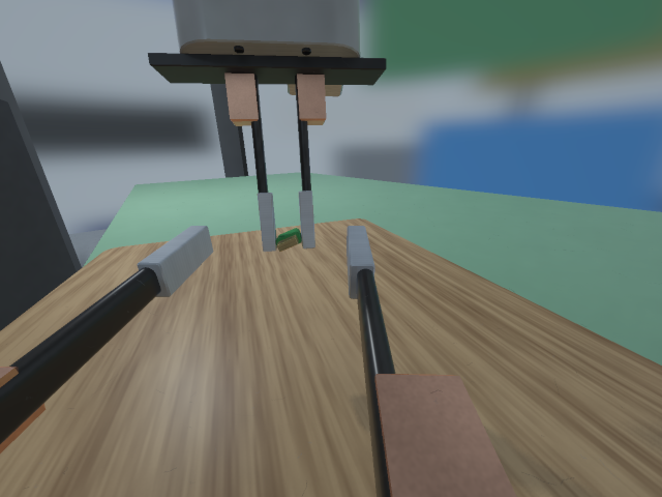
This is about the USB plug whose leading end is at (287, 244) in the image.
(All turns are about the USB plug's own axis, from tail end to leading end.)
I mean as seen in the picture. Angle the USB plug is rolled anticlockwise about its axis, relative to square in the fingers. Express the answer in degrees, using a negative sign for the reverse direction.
20
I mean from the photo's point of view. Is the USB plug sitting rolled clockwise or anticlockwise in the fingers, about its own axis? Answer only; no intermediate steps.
anticlockwise
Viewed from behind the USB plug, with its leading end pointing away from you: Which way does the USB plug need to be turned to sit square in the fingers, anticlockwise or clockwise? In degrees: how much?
anticlockwise, 20°
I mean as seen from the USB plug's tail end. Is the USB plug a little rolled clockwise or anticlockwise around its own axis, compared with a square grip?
clockwise
